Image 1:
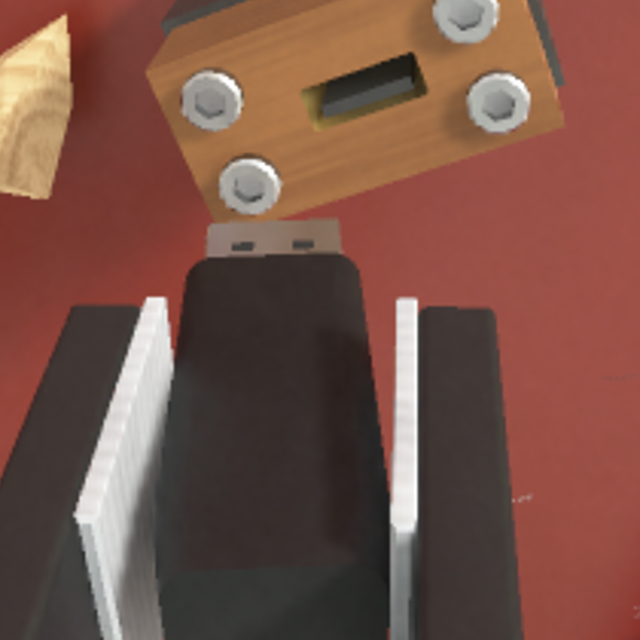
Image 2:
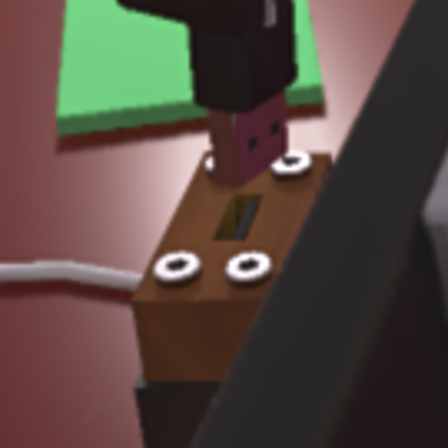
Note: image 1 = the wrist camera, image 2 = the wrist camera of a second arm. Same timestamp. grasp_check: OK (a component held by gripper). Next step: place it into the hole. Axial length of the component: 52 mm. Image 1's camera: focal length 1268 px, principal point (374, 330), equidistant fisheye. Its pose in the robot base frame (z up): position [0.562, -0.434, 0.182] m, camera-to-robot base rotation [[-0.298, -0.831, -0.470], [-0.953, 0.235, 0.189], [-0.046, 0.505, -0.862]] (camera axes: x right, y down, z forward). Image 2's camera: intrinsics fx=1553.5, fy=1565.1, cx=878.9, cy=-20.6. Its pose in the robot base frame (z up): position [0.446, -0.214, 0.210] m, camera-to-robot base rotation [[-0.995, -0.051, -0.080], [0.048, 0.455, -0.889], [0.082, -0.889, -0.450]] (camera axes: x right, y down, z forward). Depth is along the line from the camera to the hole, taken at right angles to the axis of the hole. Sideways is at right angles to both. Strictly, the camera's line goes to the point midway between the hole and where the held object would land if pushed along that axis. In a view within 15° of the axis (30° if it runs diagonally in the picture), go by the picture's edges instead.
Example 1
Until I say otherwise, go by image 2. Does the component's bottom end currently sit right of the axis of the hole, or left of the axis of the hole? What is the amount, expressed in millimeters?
Right, 2.6 mm
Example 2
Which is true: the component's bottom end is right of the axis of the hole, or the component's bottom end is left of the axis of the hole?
Right
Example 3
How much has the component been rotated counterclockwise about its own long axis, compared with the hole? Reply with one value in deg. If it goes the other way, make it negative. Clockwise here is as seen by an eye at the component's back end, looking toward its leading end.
-20
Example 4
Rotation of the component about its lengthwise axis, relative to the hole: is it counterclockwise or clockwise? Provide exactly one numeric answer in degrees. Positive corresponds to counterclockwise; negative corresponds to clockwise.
-20
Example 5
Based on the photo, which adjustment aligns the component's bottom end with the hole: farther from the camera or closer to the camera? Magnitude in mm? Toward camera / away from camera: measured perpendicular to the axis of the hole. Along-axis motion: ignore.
Farther, 11.5 mm
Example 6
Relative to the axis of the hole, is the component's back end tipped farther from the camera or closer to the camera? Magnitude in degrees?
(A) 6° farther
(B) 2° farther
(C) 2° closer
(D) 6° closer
A
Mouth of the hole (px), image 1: (363, 92)
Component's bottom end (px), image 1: (274, 242)
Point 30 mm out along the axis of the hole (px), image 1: (343, 221)
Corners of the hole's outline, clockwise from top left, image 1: (298, 90), (413, 51), (429, 94), (315, 132)
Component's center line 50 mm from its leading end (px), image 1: (274, 600)
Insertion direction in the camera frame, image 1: [0.05, -0.50, 0.86]
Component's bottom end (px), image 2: (252, 169)
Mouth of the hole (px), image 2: (238, 216)
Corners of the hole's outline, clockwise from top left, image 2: (233, 193), (264, 193), (244, 240), (211, 240)
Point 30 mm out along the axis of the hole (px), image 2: (217, 45)
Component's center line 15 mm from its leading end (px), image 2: (245, 72)
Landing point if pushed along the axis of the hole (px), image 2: (262, 257)
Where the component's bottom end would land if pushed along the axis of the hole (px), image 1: (291, 174)
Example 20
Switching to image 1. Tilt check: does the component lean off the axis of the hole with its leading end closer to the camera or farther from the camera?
Farther
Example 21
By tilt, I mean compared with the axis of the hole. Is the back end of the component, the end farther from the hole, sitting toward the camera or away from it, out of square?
Toward the camera
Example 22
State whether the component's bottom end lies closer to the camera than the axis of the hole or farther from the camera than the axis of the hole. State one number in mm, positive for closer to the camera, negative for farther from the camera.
-10.5
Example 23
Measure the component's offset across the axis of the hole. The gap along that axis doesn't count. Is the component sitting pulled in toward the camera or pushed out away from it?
Pushed out away from the camera, 10.5 mm.
